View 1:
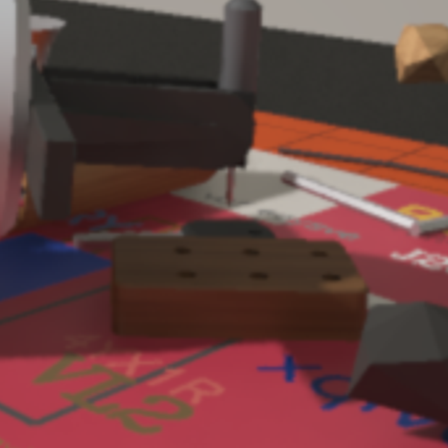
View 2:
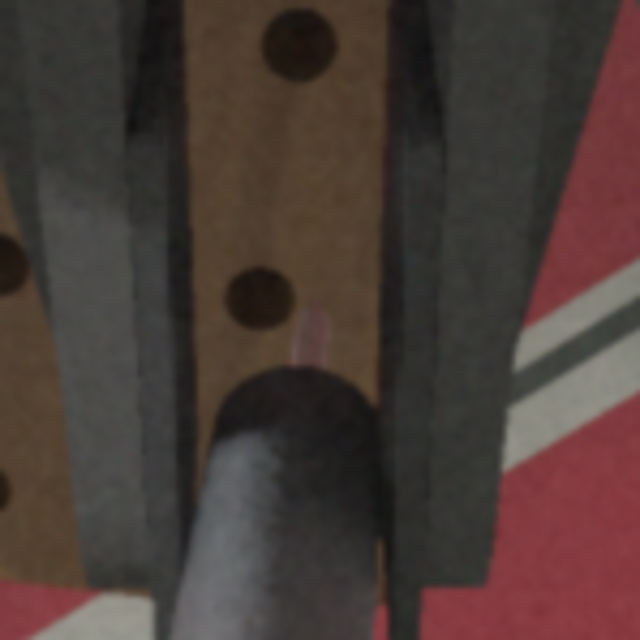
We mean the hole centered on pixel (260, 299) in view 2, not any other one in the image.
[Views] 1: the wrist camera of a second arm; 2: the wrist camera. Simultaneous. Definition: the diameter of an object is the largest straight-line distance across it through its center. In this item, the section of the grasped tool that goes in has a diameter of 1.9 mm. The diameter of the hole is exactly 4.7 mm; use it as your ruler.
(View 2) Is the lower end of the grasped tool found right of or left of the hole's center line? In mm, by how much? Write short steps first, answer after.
Leading end at (316, 300), hole at (260, 299)
Gap along the axis ≈ 10.7 mm
Pushed straight in, it lands at (313, 222)
Its miss has a component of 53.6 px right
Scale that way ≈ 15.67 px/mm
Offset = 53.6 / 15.67 = 3.4 mm
Answer: right, 3.4 mm
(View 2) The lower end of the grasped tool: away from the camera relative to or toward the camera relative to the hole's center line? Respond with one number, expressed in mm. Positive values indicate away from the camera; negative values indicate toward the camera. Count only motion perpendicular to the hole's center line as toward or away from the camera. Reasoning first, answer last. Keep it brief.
View 2: leading end at (316, 300), hole at (260, 299)
View 1: leading end at (228, 207), hole at (250, 252)
Let g be the gap along the axis, d the offset away from view 2's camera, and s the offset to the right in view 2
s ≈ 3.4 mm
In view 2 it looks 0.0 mm out along the axis: 0.46 g + 0.89 d - 0.03 s = 0.0
In view 1 it looks 10.7 mm out along the axis: 0.95 g + 0.09 d + 0.31 s = 10.7
Solving: g = 10.7 mm, d = -5.4 mm
Answer: -5.4
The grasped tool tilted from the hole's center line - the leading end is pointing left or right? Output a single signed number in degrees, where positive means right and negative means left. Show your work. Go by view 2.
Leading end at (316, 300)
30 mm back along its center line: (277, 600)
If it were straight, that would be at (324, 601)
The difference has a component of 46.8 px left
At about 21.76 px/mm, that's 46.8 / 21.76 = 2.2 mm
Its rear end leans asin(2.2 / 30) = 4° that way, so its leading end points right
Answer: 4
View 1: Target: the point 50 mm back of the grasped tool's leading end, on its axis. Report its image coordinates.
(243, 8)
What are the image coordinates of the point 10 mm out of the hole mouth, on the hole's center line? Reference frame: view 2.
(258, 375)
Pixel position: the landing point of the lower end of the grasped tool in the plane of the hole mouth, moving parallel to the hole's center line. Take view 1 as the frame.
(226, 248)
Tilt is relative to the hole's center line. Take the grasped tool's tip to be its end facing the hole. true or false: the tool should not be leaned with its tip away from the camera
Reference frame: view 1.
true
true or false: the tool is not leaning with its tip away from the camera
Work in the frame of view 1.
false
